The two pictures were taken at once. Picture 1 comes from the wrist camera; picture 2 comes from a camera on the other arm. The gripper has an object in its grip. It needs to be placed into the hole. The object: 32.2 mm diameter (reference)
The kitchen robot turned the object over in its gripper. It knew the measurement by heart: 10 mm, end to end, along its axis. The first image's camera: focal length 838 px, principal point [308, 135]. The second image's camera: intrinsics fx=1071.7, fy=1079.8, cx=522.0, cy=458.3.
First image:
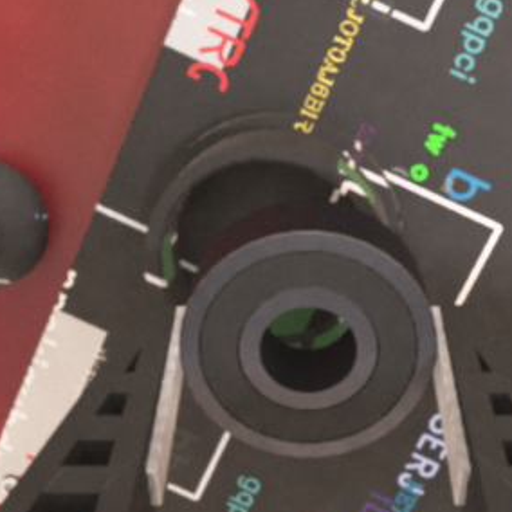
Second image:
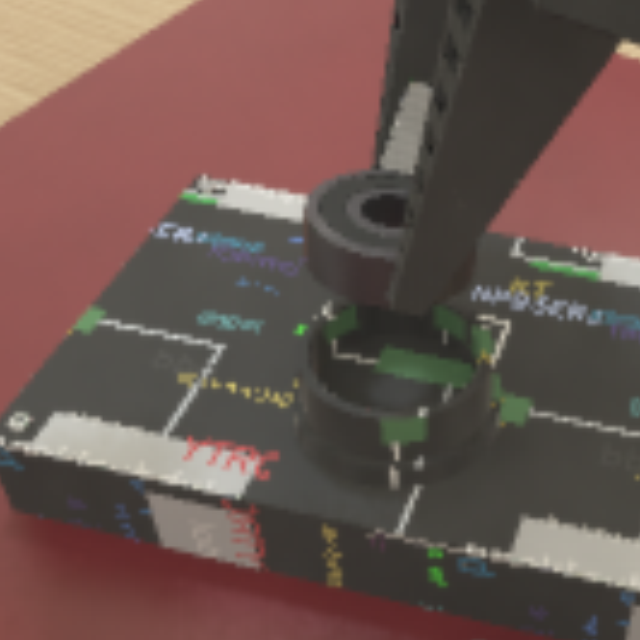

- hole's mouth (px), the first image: [265, 265]
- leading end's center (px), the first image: [308, 309]
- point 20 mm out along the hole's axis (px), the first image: [245, 318]
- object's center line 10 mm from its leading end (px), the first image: [308, 349]
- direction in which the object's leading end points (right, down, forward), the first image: [0.00, -0.30, 0.95]
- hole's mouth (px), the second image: [395, 349]
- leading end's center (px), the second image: [390, 259]
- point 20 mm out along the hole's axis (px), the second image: [392, 265]
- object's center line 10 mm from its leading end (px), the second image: [393, 212]
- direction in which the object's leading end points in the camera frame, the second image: [-0.14, 0.74, 0.65]
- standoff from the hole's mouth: 15.4 mm
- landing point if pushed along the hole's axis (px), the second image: [393, 322]
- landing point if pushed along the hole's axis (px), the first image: [316, 269]
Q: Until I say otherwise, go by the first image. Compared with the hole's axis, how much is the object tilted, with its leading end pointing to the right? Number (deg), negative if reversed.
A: -6.3
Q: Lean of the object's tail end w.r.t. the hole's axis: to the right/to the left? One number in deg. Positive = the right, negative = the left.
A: 6.3
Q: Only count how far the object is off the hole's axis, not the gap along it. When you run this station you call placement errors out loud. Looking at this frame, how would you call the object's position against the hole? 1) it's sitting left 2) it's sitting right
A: 2
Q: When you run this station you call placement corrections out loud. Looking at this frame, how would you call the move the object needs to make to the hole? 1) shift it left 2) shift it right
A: 1
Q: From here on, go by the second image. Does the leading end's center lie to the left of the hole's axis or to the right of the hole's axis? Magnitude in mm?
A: 0.3 mm left
